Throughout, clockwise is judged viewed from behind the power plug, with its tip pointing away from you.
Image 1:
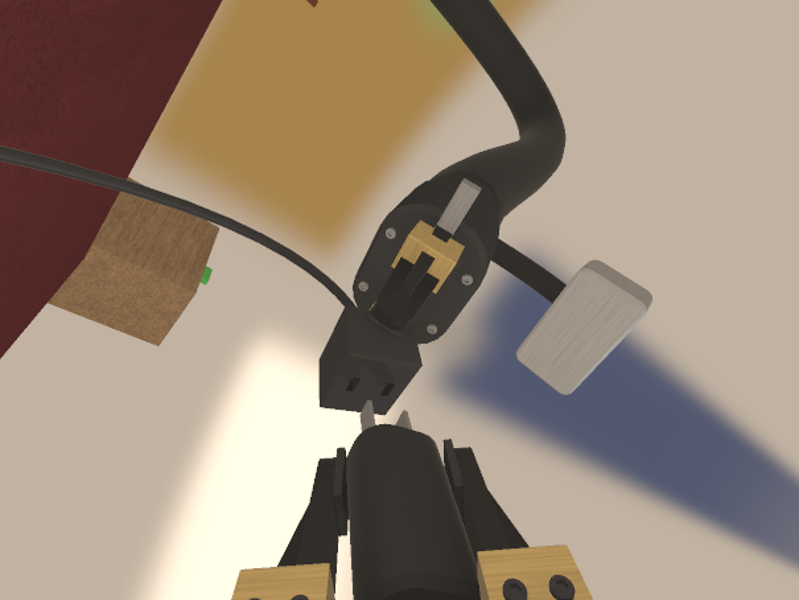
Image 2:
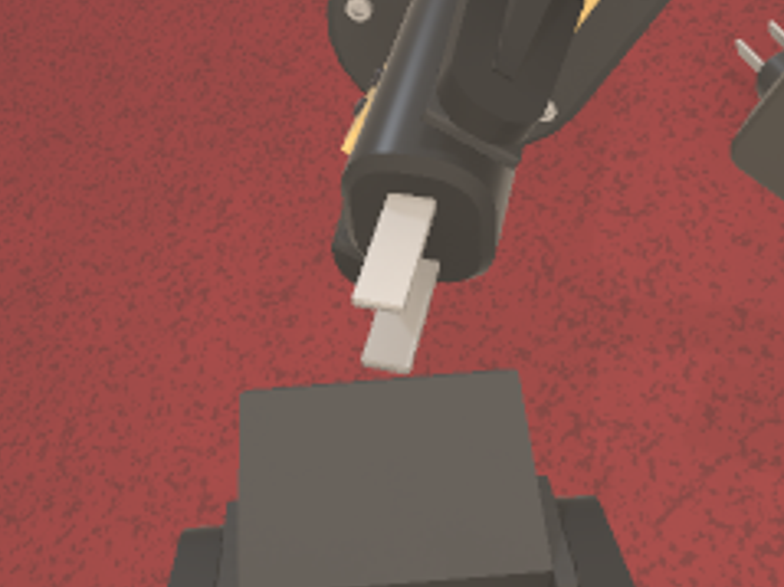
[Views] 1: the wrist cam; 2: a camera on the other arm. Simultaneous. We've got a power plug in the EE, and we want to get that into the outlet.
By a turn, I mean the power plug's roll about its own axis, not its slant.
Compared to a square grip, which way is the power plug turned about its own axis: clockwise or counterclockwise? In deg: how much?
28 degrees clockwise
